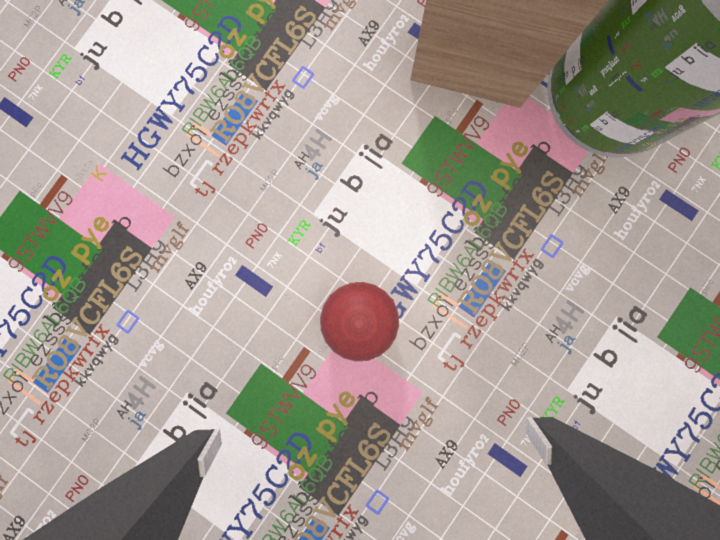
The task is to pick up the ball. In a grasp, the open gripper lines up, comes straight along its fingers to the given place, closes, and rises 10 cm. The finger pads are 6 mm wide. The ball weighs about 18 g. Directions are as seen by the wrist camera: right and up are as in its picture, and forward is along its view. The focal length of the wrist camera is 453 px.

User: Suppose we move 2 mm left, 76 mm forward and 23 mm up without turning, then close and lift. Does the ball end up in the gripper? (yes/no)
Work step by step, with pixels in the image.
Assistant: Open fingertips: [265, 331] and [464, 323]
Their height above the table: 21 mm
Way in: clear.
The fingers overlap it by 17 mm from their tips.
Width at the pads: 37 mm
Once gripped, the pads press on it about 10° from head-on.
Weight: about 18 g
Center of mass: [359, 321]
The pads can hold that.
Answer: yes

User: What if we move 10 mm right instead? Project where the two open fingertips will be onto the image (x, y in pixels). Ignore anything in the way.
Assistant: [253, 435] and [558, 424]

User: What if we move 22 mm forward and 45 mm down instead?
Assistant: [239, 537] and [504, 528]

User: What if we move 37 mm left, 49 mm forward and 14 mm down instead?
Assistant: [168, 426] and [395, 417]

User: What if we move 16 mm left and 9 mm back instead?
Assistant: [157, 447] and [482, 435]
